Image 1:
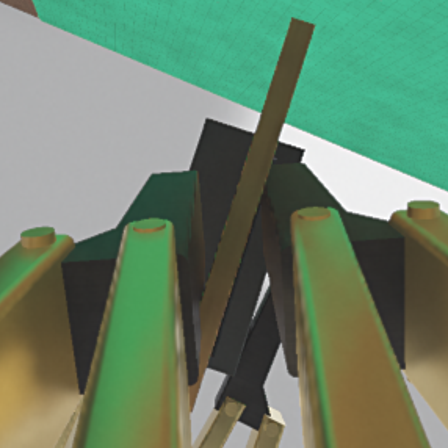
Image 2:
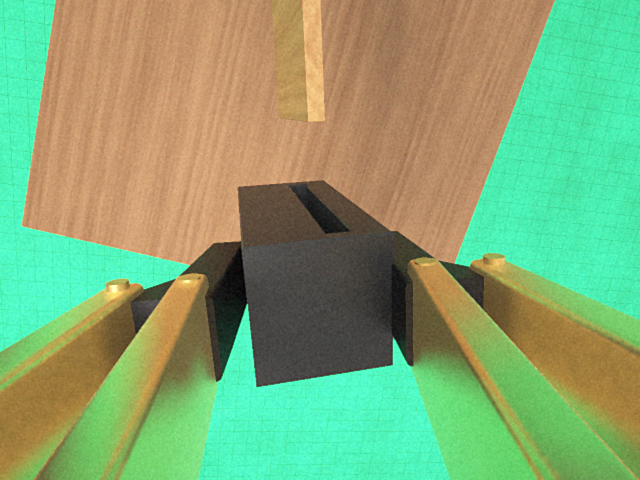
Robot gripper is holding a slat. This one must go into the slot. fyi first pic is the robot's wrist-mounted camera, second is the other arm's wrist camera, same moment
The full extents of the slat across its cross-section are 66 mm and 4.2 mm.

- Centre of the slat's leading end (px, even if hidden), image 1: [238, 220]
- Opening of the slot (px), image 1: [235, 253]
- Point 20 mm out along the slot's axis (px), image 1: [235, 255]
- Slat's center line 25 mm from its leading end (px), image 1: [239, 218]
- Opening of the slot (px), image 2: [313, 202]
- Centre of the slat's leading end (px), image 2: [297, 119]
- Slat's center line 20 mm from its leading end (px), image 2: [293, 51]
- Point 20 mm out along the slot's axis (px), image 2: [310, 138]
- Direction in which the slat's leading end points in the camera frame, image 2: [0.04, 0.95, 0.30]
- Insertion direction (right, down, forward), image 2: [0.04, 0.95, 0.30]
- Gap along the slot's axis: 25.3 mm
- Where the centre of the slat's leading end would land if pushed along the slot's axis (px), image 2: [301, 196]
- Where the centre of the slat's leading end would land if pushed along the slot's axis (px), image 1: [237, 222]
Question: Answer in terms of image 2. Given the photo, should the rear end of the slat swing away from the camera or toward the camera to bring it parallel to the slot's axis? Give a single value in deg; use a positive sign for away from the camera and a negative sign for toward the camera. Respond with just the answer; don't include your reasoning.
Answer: 0
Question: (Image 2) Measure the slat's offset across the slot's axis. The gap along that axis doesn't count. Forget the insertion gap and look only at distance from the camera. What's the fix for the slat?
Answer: Move it toward the camera.
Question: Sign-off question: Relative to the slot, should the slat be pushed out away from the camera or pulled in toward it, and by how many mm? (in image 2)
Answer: In toward the camera, 9.7 mm
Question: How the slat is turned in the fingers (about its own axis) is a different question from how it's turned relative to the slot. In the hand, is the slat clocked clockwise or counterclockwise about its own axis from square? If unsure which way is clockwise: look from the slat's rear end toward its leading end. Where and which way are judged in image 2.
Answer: Clockwise
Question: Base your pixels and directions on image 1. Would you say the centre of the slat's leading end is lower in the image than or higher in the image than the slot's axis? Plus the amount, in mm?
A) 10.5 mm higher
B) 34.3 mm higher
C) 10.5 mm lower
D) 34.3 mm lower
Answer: A
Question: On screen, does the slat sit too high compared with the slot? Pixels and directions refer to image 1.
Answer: Yes
